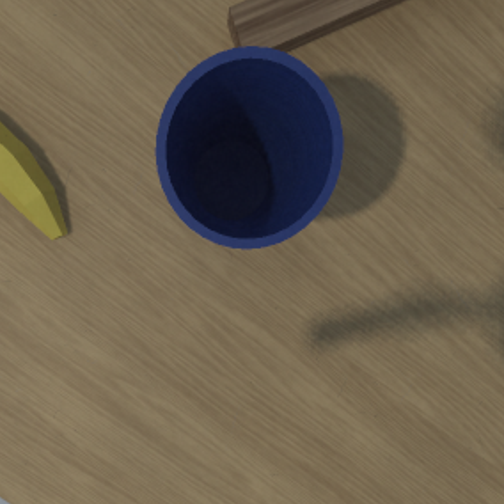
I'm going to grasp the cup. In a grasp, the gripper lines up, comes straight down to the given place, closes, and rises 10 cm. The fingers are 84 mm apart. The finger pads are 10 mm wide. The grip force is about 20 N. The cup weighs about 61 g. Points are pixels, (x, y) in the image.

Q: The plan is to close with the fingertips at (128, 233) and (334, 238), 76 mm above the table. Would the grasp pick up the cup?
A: No
